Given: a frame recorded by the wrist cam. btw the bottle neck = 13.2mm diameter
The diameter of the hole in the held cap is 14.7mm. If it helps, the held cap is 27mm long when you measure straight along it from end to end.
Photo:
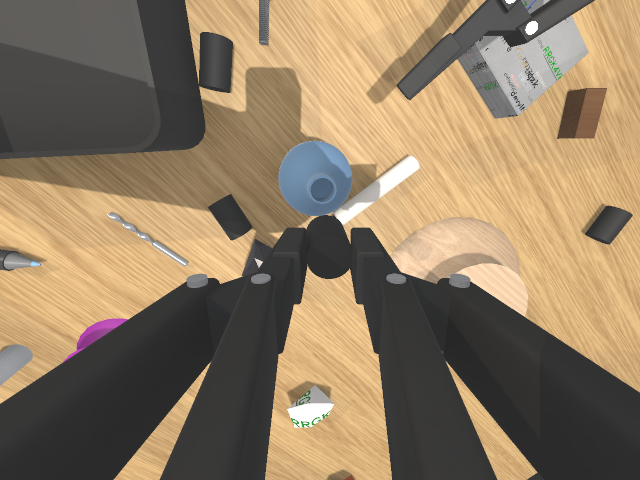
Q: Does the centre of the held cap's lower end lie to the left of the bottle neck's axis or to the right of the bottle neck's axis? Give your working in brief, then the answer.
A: Leading end at x=325, y=233, bottle neck at x=322, y=190
Gap along the axis ≈ 3.6 mm
Pushed straight on, it lands at x=324, y=231
Its miss has a component of 1.6 px to the right
Scale that way ≈ 2.16 px/mm
Offset = 1.6 / 2.16 = 0.7 mm
=> Right
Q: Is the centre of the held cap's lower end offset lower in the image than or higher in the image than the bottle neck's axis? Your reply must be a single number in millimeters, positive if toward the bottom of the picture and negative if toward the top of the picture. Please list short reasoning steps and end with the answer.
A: Leading end at x=325, y=233, bottle neck at x=322, y=190
Gap along the axis ≈ 3.6 mm
Pushed straight on, it lands at x=324, y=231
Its miss has a component of 41.1 px toward the bottom of the picture
Scale that way ≈ 2.12 px/mm
Offset = 41.1 / 2.12 = 19.4 mm
=> 19.4
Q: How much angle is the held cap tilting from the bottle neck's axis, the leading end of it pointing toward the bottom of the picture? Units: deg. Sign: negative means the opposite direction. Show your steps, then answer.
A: Leading end at x=325, y=233
20 mm back along its center line: x=328, y=250
If it were straight, that would be at x=330, y=248
The difference has a component of 2.0 px toward the bottom of the picture
At about 2.38 px/mm, that's 2.0 / 2.38 = 0.8 mm
Its rear end leans asin(0.8 / 20) = 2° that way, so its leading end points toward the top of the picture
=> -2
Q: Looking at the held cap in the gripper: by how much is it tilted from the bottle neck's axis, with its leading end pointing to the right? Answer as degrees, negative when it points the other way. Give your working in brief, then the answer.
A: Leading end at x=325, y=233
20 mm back along its center line: x=328, y=250
If it were straight, that would be at x=330, y=248
The difference has a component of 2.0 px to the left
At about 2.52 px/mm, that's 2.0 / 2.52 = 0.8 mm
Its rear end leans asin(0.8 / 20) = 2° that way, so its leading end points to the right
=> 2
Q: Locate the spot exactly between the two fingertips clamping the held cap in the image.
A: x=328, y=248
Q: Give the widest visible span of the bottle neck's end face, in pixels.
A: 29 px
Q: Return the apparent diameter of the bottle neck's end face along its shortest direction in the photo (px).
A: 29 px
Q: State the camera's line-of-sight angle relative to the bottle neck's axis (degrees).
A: 10°
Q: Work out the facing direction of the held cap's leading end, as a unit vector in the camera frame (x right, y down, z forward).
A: [-0.08, -0.35, 0.93]
